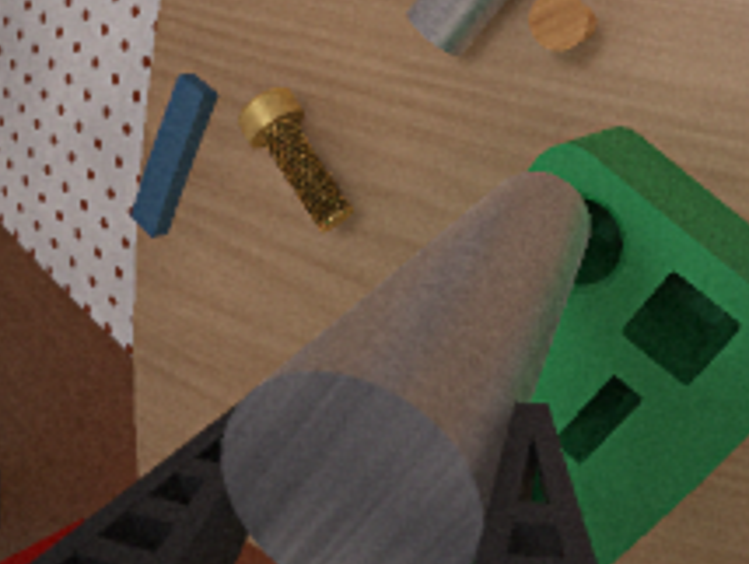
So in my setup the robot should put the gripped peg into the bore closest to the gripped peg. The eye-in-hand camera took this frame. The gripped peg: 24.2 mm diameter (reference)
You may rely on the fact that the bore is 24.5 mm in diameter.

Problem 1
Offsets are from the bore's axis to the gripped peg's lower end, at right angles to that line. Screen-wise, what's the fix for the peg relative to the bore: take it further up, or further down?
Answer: Take it further down on the screen.
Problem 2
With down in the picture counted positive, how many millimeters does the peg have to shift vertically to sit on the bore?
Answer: 12 mm
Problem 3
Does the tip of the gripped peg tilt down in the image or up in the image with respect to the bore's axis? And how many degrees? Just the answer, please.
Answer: 0 deg
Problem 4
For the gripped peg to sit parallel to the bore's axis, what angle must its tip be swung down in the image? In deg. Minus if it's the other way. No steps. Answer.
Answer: 0
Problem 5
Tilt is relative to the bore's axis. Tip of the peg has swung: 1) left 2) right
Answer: 1
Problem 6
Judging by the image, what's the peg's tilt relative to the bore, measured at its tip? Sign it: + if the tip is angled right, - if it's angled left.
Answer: -12°
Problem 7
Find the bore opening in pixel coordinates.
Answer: (575, 243)
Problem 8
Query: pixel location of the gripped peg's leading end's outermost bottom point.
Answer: (537, 276)
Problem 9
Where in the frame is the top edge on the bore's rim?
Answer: (575, 198)
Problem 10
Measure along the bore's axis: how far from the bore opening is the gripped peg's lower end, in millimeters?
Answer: Hard to tell at this size: about 16 to 39 mm. A closer look would settle it.
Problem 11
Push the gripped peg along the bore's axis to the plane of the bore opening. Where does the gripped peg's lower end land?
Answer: (582, 198)
